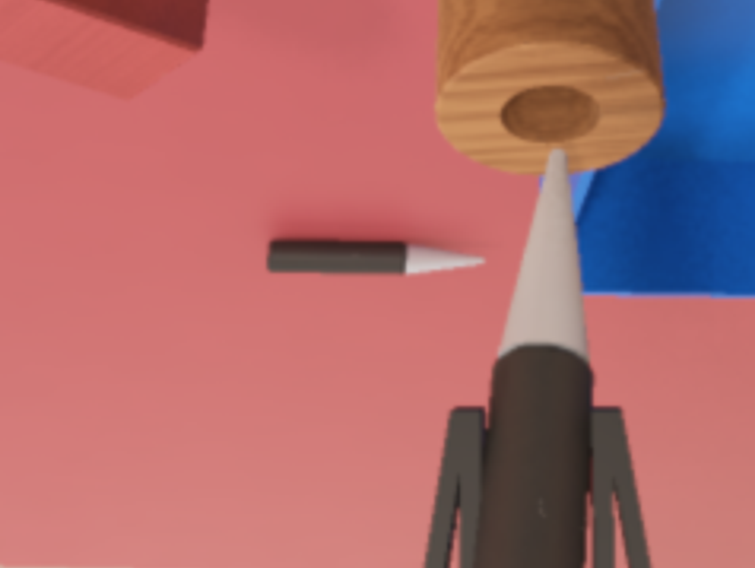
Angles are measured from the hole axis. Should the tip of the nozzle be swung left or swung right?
It should be swung left.
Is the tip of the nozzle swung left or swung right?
It's swung right.
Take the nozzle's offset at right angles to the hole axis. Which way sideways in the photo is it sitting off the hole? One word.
right
